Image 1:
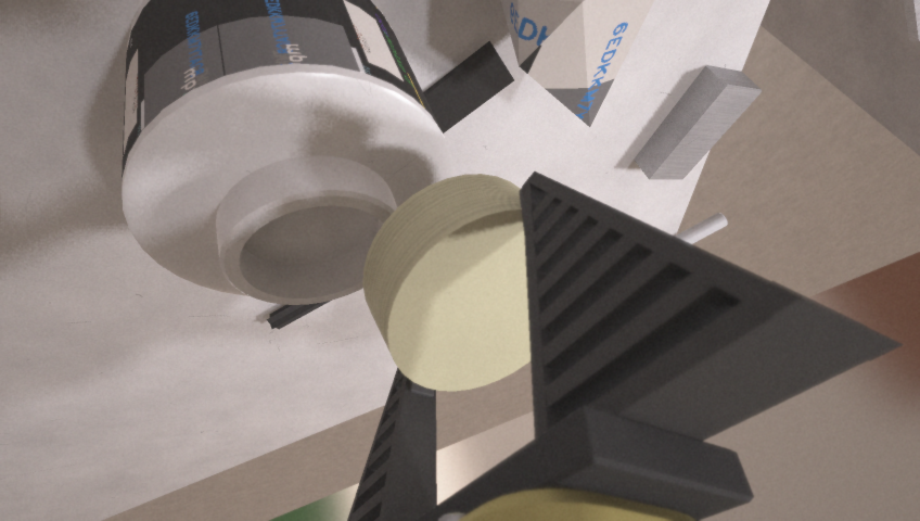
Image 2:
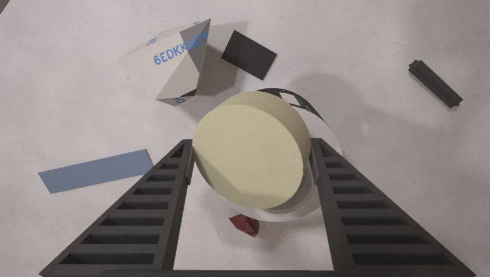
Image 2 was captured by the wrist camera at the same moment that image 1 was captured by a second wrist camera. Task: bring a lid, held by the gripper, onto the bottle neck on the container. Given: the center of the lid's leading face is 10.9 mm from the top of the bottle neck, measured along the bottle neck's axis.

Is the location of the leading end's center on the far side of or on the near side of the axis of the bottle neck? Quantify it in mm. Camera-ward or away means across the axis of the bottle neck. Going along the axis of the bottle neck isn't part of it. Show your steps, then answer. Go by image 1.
Image 1: leading end at (457, 264), bottle neck at (319, 256)
Image 2: leading end at (258, 141), bottle neck at (279, 183)
Let g be the gap along the axis, d the offset away from image 1's camera, and s the offset to the right in image 1
s ≈ 32.6 mm
In image 1 it looks 9.6 mm out along the axis: 0.8 g + 0.59 d - 0.1 s = 9.6
In image 2 it looks -6.1 mm across the axis (right is positive): 0.93 d - 0.38 s = -6.1
Solving: g = 11.1 mm, d = 6.8 mm
So: 6.8 mm to the far side
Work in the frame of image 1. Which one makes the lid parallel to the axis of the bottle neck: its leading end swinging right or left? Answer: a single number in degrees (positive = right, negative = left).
8
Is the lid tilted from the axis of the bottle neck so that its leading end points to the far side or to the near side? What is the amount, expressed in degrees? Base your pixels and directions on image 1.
20° to the far side
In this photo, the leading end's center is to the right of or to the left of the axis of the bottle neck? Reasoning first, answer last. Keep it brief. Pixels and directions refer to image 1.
Leading end at (457, 264), bottle neck at (319, 256)
Gap along the axis ≈ 10.9 mm
Pushed straight on, it lands at (444, 233)
Its miss has a component of 126.2 px right
Scale that way ≈ 3.87 px/mm
Offset = 126.2 / 3.87 = 32.6 mm
So: right
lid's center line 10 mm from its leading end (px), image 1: (474, 286)
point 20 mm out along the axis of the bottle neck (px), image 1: (335, 325)
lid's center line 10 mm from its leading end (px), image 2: (251, 150)
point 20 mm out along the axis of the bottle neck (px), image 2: (283, 205)
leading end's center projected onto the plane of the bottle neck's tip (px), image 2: (257, 133)
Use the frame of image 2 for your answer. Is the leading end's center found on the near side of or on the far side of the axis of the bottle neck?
near side
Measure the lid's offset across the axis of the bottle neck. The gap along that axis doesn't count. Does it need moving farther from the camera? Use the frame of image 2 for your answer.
Yes.
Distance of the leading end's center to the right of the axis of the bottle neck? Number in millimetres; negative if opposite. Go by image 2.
-7.6
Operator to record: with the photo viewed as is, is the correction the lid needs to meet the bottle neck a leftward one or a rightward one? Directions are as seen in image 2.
Rightward
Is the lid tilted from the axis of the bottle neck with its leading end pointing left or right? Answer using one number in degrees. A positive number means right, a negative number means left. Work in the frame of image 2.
21
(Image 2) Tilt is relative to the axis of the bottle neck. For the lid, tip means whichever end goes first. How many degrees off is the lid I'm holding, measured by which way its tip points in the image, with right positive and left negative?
21°
